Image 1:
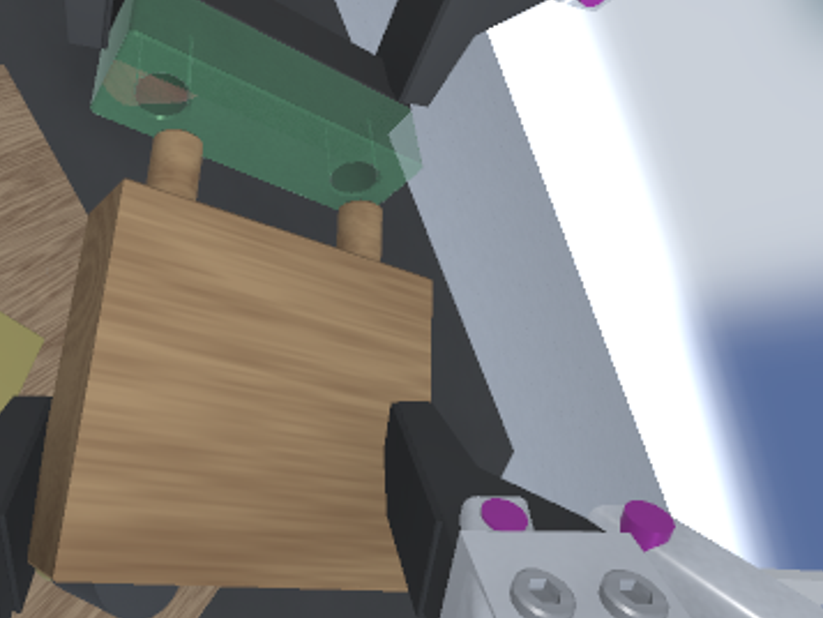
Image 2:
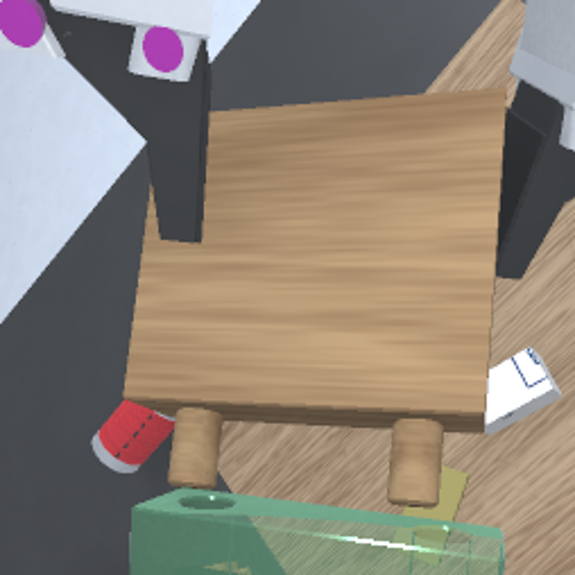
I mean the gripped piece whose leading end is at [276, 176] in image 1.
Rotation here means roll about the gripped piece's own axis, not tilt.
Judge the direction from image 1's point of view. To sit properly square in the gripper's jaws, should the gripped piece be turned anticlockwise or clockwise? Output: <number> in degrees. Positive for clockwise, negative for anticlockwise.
-29
